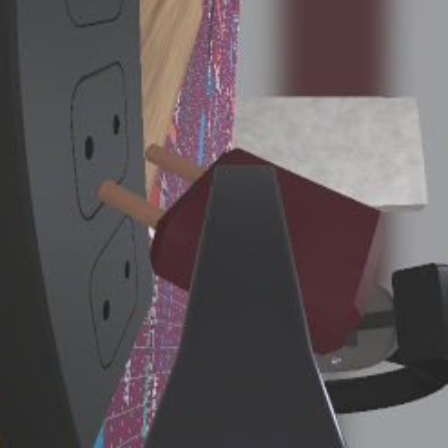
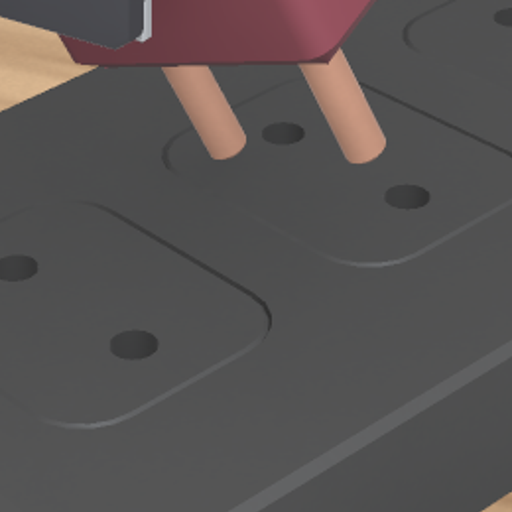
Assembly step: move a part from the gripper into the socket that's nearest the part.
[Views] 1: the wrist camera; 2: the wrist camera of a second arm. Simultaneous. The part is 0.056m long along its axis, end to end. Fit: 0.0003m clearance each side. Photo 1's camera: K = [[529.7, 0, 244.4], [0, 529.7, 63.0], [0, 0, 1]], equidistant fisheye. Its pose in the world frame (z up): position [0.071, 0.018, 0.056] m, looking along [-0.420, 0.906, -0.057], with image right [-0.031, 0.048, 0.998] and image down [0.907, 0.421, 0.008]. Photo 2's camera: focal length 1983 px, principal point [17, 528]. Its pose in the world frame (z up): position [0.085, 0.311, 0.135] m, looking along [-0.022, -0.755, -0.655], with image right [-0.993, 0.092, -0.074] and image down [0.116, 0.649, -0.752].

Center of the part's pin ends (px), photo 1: [126, 168]
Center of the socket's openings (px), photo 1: [103, 135]
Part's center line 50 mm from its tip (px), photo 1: [339, 271]
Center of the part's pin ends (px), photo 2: [296, 151]
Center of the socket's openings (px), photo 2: [343, 164]
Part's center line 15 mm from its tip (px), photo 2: [238, 40]
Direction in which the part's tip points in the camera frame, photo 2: [0.48, 0.65, 0.59]
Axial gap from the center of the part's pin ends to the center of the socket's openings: 5 mm
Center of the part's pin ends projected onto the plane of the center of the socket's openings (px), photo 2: [296, 189]
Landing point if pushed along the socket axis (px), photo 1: [106, 167]
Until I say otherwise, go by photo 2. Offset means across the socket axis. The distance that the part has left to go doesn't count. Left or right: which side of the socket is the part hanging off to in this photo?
left
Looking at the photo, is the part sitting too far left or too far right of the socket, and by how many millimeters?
Too far left, 5 mm
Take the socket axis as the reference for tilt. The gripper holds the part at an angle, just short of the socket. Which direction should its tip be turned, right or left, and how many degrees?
Left, 24 degrees
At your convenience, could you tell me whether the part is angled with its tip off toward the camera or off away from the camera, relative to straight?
Away
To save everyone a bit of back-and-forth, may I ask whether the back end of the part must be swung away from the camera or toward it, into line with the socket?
Away
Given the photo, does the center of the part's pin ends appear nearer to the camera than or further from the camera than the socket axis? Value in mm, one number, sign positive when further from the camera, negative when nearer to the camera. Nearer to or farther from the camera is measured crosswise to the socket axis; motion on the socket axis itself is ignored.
-5
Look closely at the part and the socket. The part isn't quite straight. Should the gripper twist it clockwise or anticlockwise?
clockwise
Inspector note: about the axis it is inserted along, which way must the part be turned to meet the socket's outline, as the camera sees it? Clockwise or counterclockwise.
clockwise
